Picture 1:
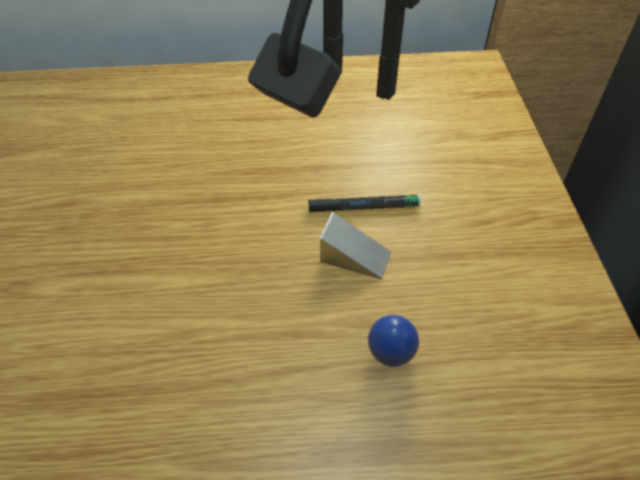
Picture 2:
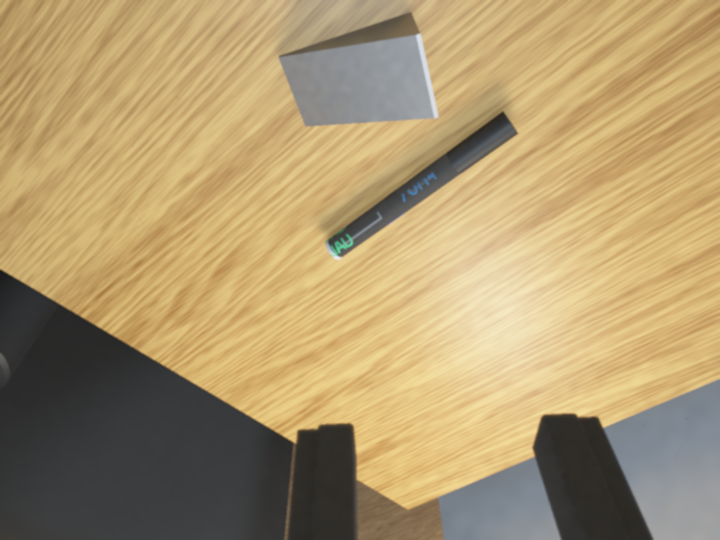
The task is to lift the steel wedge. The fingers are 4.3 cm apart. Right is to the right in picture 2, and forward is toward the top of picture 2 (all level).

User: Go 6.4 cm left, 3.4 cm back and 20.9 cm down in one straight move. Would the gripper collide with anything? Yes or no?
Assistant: No
